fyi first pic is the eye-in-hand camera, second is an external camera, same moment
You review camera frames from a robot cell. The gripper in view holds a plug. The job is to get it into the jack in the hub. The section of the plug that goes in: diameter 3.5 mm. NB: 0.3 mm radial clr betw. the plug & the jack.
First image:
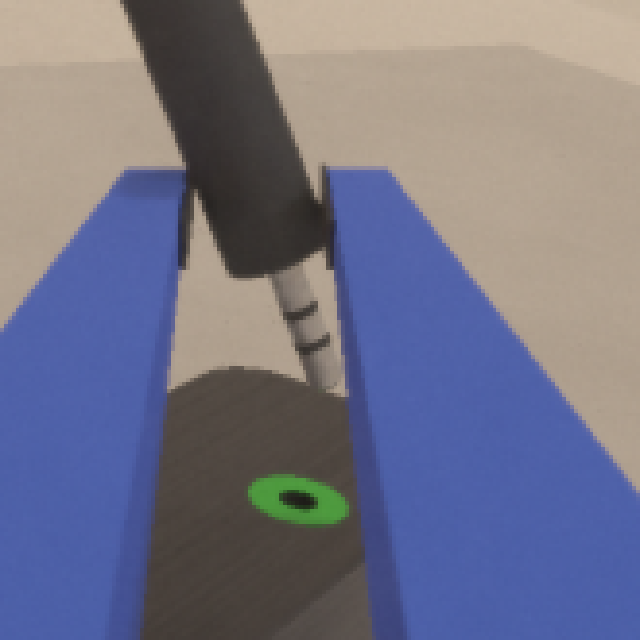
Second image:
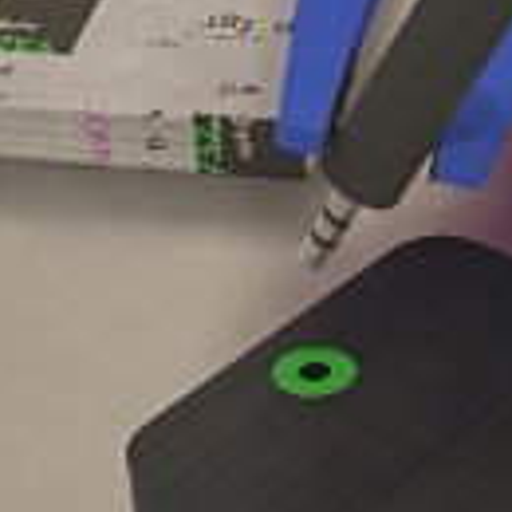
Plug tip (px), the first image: [328, 383]
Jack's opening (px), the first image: [298, 500]
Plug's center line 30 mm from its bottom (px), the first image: [218, 96]
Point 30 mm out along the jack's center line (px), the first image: [356, 214]
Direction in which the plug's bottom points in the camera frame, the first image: [0.34, 0.91, 0.25]
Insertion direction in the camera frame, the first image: [-0.17, 0.95, 0.25]
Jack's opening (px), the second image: [314, 371]
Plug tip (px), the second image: [307, 263]
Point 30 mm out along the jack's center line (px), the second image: [296, 157]
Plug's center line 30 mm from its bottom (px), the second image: [424, 77]
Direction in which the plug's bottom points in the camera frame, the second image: [-0.53, 0.64, 0.56]
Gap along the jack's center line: 13.7 mm
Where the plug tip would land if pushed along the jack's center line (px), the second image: [316, 358]
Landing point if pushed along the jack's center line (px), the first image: [302, 513]
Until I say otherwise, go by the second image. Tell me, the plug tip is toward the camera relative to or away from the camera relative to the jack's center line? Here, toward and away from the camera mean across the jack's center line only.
Away
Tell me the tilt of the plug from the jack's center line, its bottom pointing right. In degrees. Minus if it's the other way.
-29
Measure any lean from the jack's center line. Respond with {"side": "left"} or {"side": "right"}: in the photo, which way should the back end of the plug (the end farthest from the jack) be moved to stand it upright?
{"side": "left"}
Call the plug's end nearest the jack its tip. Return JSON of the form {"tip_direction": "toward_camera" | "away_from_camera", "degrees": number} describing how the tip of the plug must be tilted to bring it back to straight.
{"tip_direction": "toward_camera", "degrees": 7}
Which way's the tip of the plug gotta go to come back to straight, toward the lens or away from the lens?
Toward
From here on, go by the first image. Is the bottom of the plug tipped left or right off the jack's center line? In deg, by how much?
Right, 30°
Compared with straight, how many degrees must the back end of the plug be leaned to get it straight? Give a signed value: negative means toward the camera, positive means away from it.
+5°
